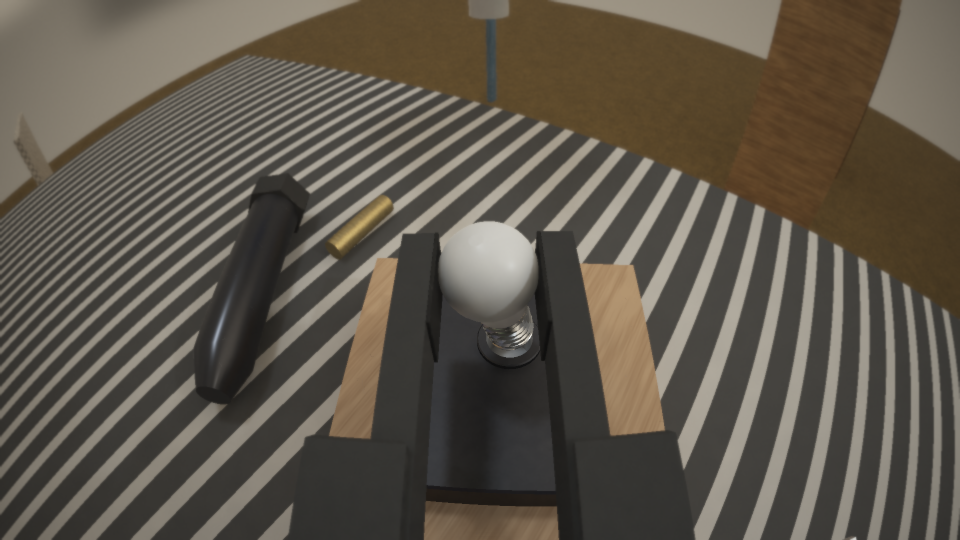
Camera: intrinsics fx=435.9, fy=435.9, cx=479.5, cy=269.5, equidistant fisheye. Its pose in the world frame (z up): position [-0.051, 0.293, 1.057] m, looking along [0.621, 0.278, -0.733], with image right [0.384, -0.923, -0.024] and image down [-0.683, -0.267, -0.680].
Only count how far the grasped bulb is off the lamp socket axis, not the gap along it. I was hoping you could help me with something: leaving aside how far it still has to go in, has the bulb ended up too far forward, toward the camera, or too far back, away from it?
forward
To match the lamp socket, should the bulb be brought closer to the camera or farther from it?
Farther
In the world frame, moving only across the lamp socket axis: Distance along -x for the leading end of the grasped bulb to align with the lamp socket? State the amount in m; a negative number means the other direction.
-0.004
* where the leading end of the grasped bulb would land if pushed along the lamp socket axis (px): (509, 348)
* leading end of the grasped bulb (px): (510, 330)
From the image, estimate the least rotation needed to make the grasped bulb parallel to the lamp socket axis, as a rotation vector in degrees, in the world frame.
[9, 10, 0]
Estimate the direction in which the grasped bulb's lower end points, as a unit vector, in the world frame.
[0.17, -0.16, -0.97]
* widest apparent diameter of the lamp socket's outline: 46 px
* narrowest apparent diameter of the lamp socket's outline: 38 px
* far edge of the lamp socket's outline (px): (510, 319)
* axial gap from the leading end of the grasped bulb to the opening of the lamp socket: 0.010 m
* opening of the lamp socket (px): (509, 337)
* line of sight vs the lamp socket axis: 34 deg
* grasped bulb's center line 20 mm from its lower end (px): (496, 293)
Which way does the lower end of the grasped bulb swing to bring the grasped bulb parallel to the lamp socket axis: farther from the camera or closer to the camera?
closer
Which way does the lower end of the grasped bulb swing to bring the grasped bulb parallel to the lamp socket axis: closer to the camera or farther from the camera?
closer
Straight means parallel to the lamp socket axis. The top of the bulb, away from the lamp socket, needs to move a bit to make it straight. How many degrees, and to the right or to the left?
12° to the right
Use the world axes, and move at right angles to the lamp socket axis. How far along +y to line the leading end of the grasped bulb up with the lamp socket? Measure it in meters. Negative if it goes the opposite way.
0.001
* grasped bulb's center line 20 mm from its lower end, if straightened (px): (513, 285)
